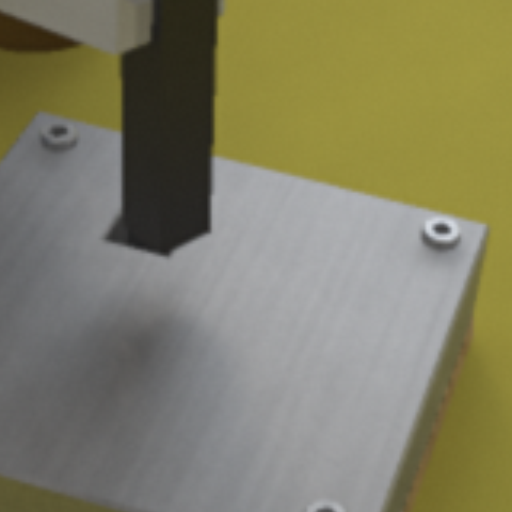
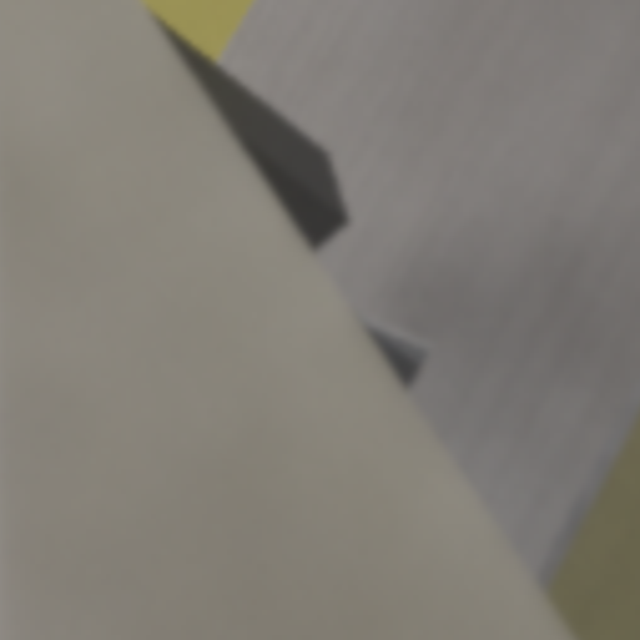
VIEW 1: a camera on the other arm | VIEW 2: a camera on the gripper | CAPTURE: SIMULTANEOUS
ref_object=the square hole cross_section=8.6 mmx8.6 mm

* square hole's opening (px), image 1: (148, 226)
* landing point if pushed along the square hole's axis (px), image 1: (165, 272)
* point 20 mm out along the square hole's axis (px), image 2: (135, 227)
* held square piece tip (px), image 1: (166, 229)
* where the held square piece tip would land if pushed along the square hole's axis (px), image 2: (371, 275)
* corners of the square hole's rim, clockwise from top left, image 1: (129, 199), (192, 215), (168, 255), (103, 238)

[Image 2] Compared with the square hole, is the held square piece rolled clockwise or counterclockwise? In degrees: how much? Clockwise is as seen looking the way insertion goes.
clockwise, 33°

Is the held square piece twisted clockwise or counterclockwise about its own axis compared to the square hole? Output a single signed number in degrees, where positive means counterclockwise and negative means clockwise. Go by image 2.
-33

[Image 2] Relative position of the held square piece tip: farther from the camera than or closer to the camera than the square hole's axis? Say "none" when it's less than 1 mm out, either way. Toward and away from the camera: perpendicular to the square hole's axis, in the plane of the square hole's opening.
farther

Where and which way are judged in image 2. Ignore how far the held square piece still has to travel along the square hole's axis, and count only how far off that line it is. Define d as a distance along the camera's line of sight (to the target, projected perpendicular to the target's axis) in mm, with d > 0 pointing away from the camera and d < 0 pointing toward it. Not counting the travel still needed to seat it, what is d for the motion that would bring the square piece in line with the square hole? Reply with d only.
-6
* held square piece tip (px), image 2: (301, 222)
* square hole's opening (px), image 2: (357, 389)
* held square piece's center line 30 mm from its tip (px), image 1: (168, 16)
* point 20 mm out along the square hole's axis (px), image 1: (152, 96)

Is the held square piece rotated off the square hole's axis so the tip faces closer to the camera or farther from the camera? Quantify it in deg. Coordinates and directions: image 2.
farther, 1°
